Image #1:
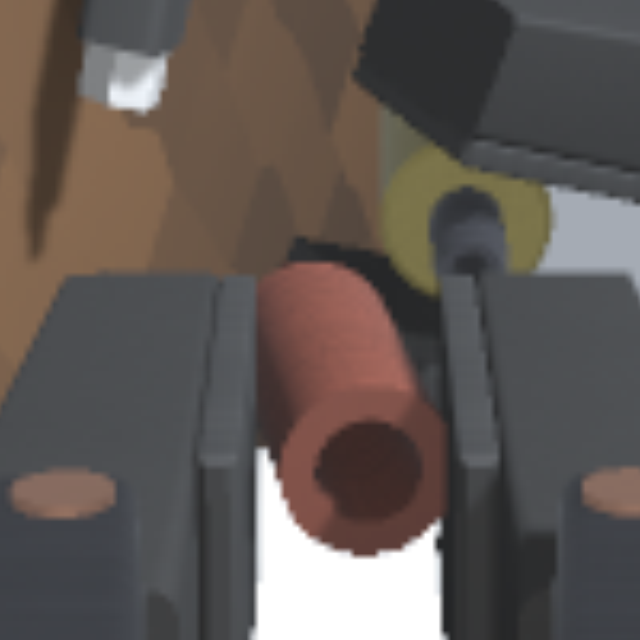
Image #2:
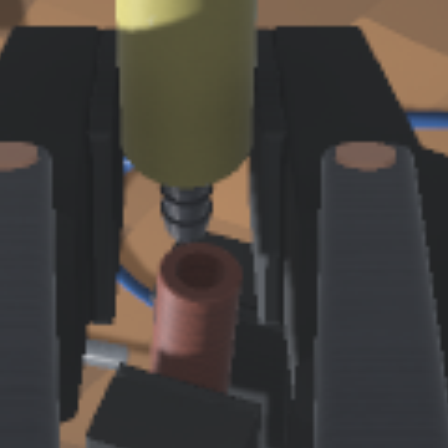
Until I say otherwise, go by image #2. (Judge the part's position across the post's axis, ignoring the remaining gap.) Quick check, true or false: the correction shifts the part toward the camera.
True

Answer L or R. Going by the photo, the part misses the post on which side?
R

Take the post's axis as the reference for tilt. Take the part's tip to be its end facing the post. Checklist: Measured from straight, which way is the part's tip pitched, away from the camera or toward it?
The tip is pitched 7° away from the camera.

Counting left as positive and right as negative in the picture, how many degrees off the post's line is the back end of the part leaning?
4°

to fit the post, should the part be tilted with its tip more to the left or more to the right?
left
